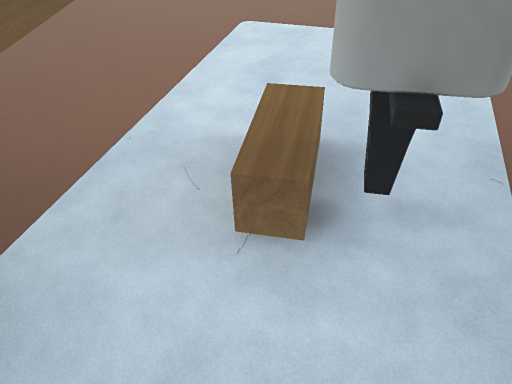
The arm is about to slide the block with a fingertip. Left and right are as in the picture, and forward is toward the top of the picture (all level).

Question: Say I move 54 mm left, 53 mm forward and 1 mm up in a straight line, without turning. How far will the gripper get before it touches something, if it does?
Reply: About 27 mm
